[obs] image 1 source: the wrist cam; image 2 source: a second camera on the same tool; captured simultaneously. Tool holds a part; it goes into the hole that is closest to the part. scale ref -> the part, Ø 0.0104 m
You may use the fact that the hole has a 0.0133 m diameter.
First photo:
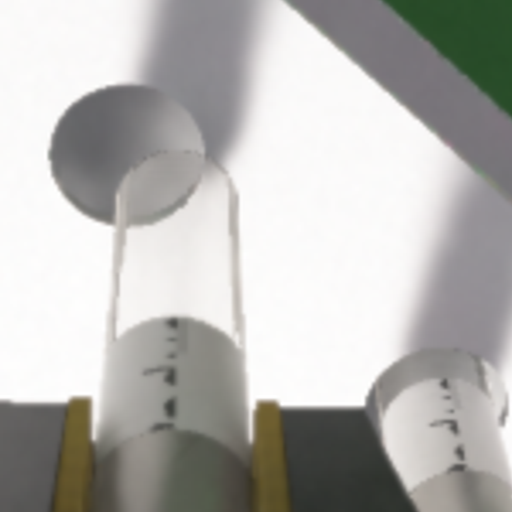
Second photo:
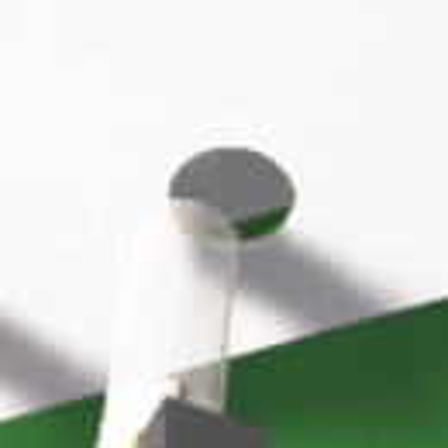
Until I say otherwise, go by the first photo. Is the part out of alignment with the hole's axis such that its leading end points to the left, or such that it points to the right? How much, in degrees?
0 degrees
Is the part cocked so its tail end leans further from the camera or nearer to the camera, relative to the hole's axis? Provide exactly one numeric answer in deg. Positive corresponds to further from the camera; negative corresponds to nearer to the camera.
0
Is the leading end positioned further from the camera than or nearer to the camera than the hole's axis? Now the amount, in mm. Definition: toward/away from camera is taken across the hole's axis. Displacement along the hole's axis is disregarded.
2.5 mm further
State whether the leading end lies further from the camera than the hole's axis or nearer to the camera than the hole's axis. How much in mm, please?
2.5 mm further
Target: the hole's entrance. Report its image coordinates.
[126, 157]
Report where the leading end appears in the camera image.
[177, 201]
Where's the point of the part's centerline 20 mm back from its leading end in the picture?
[175, 318]
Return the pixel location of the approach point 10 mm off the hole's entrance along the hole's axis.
[122, 209]
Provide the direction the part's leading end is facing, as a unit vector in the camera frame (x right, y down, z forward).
[0.04, -0.54, 0.84]
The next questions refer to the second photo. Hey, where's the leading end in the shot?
[187, 237]
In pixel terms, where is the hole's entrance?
[232, 200]
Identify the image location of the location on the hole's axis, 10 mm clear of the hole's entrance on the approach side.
[226, 258]
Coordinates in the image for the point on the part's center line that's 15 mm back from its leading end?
[175, 328]
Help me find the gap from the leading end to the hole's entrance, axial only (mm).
2.8
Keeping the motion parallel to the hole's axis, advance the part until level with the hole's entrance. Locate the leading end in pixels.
[189, 221]
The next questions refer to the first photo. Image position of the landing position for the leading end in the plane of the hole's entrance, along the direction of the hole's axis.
[178, 187]
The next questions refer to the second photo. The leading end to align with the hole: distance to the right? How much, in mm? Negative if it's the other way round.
+4.1
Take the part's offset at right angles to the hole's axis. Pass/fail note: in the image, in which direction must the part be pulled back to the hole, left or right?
Right
